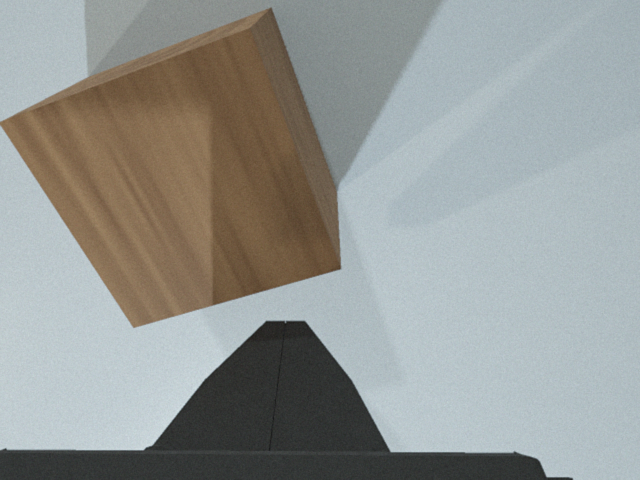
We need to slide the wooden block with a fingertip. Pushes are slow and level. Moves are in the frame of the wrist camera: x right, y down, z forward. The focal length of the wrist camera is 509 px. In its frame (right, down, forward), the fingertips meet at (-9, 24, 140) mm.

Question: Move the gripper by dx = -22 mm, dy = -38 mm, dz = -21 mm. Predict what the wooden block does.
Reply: It slides, and turns clockwise by about 20° (seen from above).
